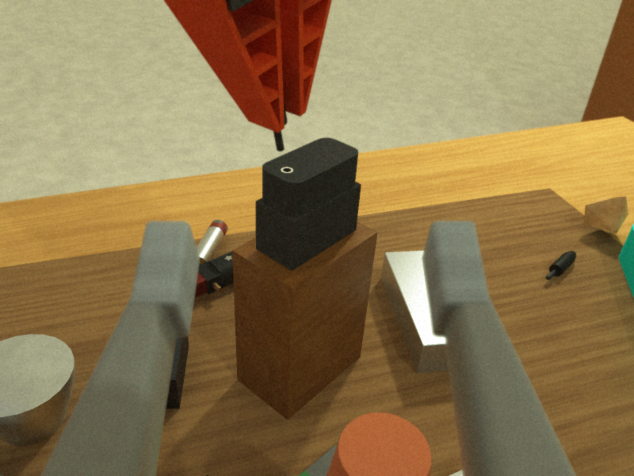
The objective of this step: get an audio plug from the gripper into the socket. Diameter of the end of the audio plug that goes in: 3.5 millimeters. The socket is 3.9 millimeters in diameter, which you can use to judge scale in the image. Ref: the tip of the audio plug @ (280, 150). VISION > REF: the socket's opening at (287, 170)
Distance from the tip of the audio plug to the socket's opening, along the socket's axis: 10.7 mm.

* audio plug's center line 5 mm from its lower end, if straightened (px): (280, 139)
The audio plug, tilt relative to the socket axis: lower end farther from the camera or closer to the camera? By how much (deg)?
Unclear from this view: somewhere between 1° closer and 30° farther. A closer look or another angle would help.
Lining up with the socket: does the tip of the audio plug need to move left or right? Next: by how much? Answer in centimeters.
0.31 cm right
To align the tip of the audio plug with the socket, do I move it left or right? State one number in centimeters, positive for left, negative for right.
-0.31
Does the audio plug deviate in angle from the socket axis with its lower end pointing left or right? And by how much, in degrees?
10° right
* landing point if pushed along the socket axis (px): (280, 171)
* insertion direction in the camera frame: [-0.05, 0.82, 0.58]
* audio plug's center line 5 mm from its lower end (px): (278, 140)
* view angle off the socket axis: 61°
